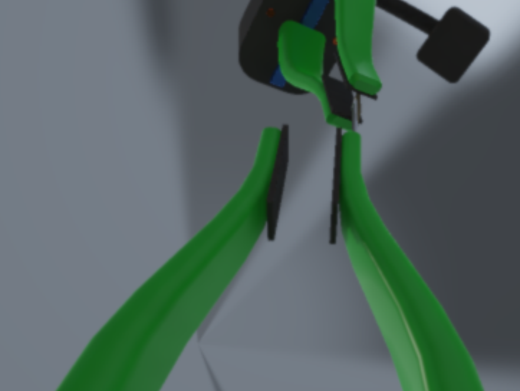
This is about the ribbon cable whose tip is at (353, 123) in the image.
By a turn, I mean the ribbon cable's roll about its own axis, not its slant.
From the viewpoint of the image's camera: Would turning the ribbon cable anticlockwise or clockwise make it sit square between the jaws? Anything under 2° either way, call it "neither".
clockwise
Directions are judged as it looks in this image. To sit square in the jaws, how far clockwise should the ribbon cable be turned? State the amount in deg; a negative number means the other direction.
31
